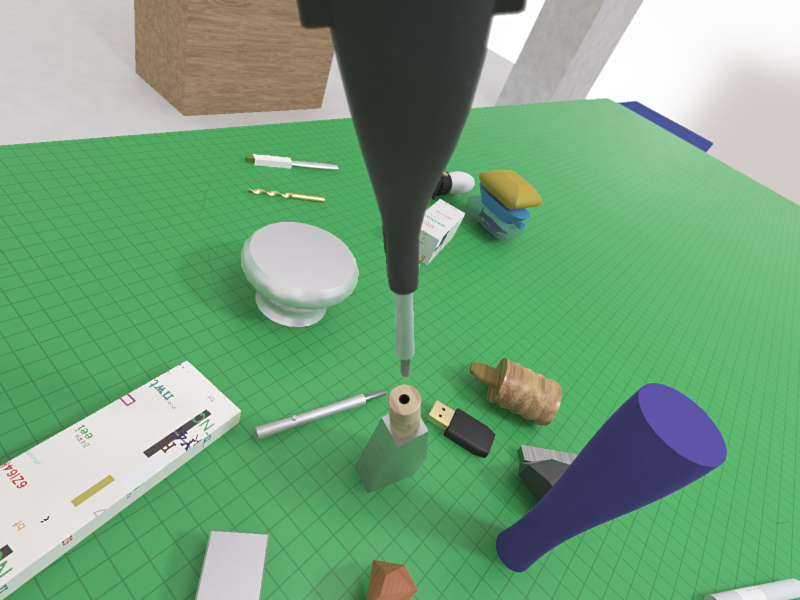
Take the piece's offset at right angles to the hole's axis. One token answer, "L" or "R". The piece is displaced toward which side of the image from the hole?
R
